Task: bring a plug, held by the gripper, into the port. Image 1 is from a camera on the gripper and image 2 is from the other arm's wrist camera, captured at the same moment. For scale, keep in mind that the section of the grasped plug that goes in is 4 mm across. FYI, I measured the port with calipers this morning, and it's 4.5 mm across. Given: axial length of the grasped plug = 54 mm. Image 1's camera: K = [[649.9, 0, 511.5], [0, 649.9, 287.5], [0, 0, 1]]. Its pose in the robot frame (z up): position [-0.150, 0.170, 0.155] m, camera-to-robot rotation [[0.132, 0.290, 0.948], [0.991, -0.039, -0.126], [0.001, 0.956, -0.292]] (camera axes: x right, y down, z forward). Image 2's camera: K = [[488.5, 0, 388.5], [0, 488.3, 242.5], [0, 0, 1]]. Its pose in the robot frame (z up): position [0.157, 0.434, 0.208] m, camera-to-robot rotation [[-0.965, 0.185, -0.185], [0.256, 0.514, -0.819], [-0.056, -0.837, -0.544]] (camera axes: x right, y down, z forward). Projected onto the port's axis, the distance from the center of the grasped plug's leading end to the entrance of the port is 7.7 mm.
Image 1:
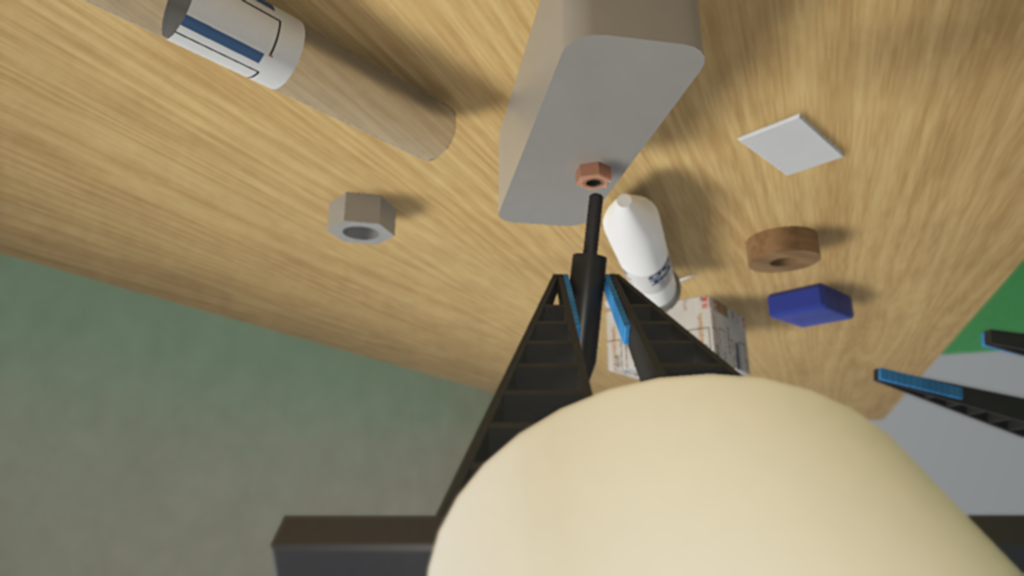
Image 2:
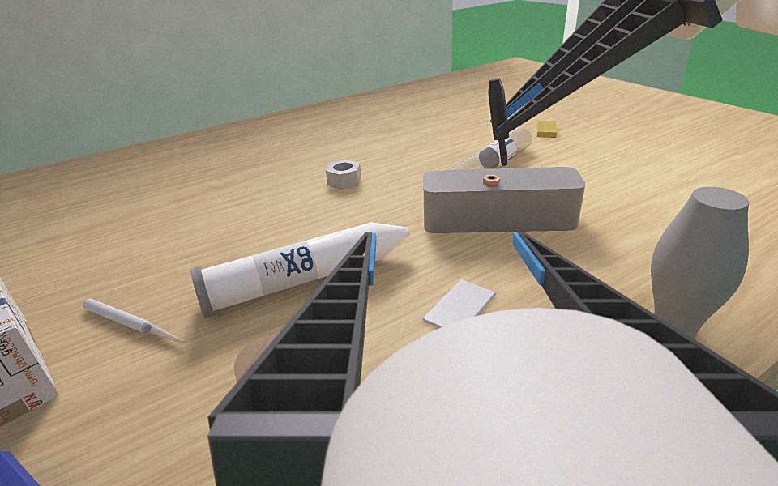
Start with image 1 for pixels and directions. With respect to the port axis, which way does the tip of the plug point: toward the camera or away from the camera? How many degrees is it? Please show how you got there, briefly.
Tip at (596, 194)
30 mm back along its center line: (585, 299)
If it were straight, that would be at (600, 296)
The difference has a component of 3.8 px away from the camera
At about 1.01 px/mm, that's 3.8 / 1.01 = 3.8 mm
Its tail end leans asin(3.8 / 30) = 7° that way, so its tip points toward the camera
Final answer: Toward, 7 degrees
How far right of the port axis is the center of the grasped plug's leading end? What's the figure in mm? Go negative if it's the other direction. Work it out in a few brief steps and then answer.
Tip at (596, 194), port at (593, 182)
Gap along the axis ≈ 7.7 mm
Pushed straight in, it lands at (595, 170)
Its miss has a component of 2.4 px right
Scale that way ≈ 3.47 px/mm
Offset = 2.4 / 3.47 = 0.7 mm
Final answer: 0.7
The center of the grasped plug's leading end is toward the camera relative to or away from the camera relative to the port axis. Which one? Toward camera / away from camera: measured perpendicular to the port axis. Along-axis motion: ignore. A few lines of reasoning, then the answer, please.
Image 1: tip at (596, 194), port at (593, 182)
Image 2: tip at (504, 165), port at (491, 177)
Let g be the gap along the axis, d the offset away from image 1's camera, and s the offset to the right in image 1
s ≈ 0.7 mm
In image 1 it looks 3.3 mm out along the axis: 0.9 g + 0.44 d = 3.3
In image 2 it looks 7.6 mm across the axis (right is positive): -0.89 d + 0.45 s = 7.6
Solving: g = 7.7 mm, d = -8.2 mm
Final answer: Toward
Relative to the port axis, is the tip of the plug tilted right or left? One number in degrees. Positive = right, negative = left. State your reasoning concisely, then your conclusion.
Tip at (596, 194)
30 mm back along its center line: (585, 299)
If it were straight, that would be at (600, 296)
The difference has a component of 16.0 px left
At about 3.71 px/mm, that's 16.0 / 3.71 = 4.3 mm
Its tail end leans asin(4.3 / 30) = 8° that way, so its tip points right
Final answer: 8
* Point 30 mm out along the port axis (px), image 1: (597, 279)
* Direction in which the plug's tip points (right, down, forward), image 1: [0.12, -0.98, 0.15]
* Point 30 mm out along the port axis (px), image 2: (494, 133)
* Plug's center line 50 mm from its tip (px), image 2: (495, 85)
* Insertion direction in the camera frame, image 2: [0.06, 0.84, 0.54]
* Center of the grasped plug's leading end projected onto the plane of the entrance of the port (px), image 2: (503, 176)
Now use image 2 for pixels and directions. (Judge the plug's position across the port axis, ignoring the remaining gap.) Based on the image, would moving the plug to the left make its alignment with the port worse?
No
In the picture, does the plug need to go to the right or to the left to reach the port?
It needs to go to the left.
